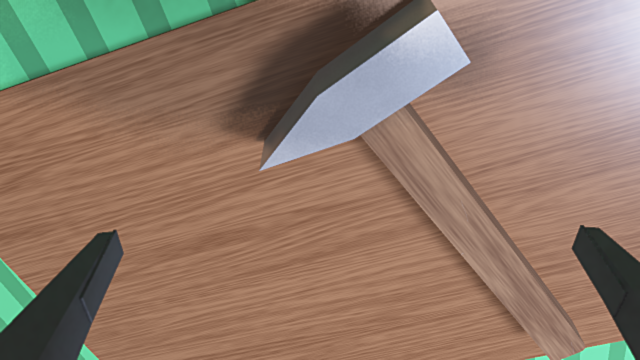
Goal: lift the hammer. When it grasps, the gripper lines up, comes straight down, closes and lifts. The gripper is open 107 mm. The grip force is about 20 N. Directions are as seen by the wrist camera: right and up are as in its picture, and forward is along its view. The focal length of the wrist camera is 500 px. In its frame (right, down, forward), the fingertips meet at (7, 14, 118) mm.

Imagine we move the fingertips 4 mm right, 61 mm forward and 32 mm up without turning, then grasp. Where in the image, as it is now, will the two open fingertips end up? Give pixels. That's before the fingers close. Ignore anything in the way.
(200, 130) and (500, 127)

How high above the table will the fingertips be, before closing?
25 mm

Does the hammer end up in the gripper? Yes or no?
No

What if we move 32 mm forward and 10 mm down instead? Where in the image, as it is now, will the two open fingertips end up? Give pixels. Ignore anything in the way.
(163, 261) and (520, 257)

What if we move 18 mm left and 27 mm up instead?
(44, 127) and (499, 122)
